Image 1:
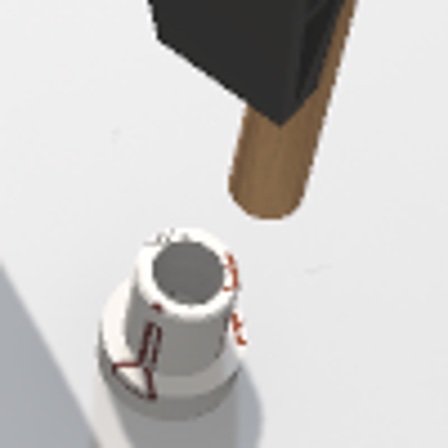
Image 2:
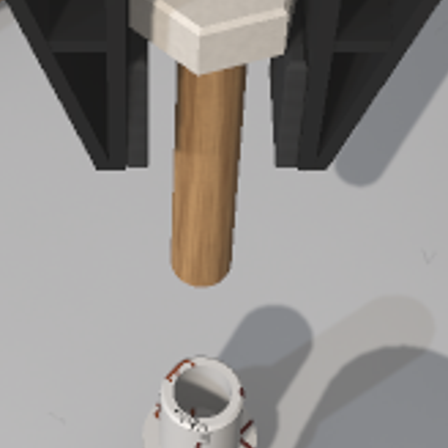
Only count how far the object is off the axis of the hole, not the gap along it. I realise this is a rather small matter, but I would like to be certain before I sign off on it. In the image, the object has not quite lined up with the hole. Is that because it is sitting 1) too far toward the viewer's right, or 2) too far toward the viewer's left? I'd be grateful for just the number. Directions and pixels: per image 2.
2
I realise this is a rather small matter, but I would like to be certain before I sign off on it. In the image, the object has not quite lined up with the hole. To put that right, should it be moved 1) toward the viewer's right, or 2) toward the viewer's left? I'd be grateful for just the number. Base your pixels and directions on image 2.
1
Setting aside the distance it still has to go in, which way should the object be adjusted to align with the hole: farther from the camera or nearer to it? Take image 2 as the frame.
Nearer
